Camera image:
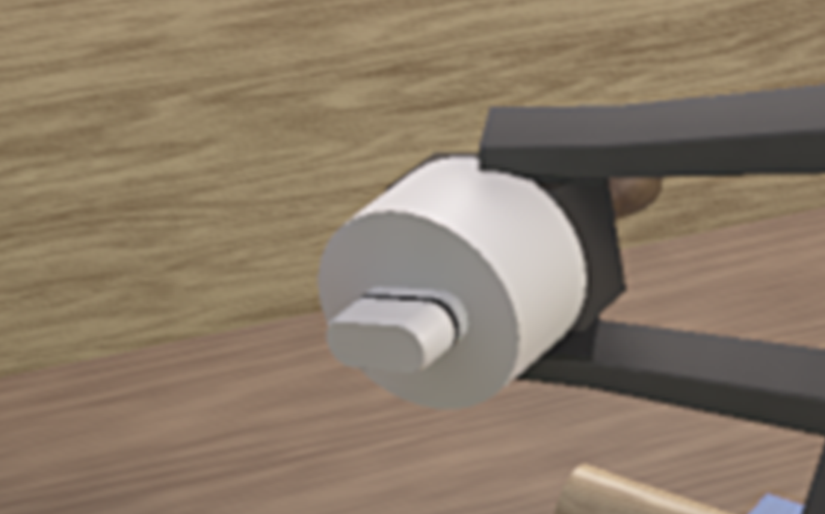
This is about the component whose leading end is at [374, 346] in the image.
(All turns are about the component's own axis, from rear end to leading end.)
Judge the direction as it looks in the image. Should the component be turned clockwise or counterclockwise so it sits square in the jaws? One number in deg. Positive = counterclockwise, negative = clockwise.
-15

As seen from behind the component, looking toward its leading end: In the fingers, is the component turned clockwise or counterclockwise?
clockwise

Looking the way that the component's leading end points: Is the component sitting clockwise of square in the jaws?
yes
